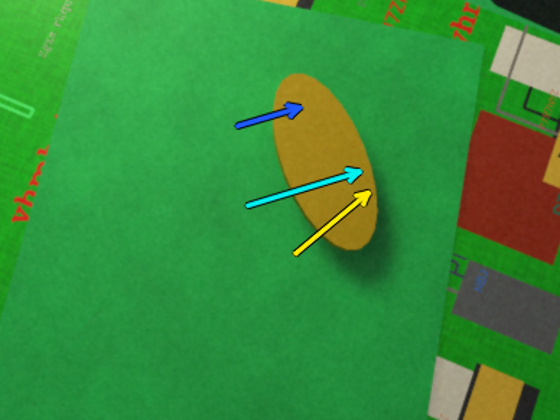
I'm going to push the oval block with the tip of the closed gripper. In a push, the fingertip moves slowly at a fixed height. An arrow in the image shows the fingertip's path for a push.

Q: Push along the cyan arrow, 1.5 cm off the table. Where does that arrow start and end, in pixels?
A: From [247, 205] to [359, 171]

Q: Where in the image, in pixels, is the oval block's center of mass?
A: [323, 161]

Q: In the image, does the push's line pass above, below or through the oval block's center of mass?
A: Below it

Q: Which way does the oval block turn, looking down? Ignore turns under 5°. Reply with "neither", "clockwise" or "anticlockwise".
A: anticlockwise
